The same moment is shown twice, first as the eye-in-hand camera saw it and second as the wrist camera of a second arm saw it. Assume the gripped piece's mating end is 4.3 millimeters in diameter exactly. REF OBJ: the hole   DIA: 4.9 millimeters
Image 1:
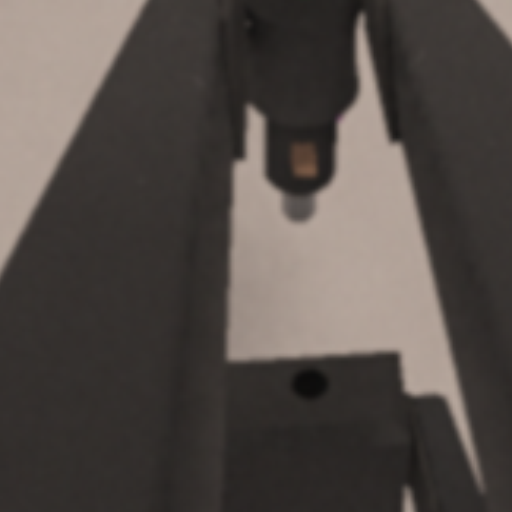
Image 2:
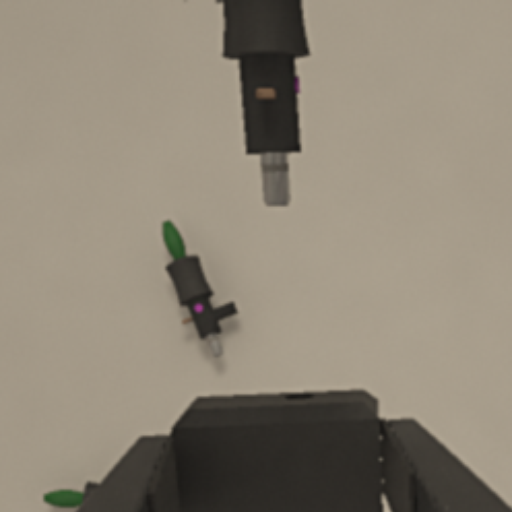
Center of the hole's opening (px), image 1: (310, 383)
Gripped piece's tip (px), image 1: (298, 212)
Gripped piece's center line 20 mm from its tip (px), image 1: (301, 95)
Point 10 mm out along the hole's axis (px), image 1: (311, 337)
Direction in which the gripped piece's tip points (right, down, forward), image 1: [-0.09, 0.75, 0.66]
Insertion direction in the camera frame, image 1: [-0.09, 0.75, 0.66]
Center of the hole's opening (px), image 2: (299, 396)
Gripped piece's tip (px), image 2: (277, 206)
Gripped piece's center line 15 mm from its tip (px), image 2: (270, 103)
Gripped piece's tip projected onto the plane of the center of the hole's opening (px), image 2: (291, 391)
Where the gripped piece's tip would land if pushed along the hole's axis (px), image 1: (295, 358)

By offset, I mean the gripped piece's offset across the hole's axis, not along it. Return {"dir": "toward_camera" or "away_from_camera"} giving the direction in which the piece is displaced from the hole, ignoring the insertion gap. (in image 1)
{"dir": "away_from_camera"}

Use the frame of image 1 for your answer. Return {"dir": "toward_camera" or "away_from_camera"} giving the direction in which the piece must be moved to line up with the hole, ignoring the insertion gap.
{"dir": "toward_camera"}

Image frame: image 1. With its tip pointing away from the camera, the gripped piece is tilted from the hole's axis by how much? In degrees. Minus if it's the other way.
0
